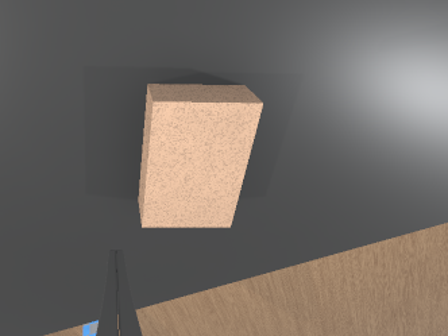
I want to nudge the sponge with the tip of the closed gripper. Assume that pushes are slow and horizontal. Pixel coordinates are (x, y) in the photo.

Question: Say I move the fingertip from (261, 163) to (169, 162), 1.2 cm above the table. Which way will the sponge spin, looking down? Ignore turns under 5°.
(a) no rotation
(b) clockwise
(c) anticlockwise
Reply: b
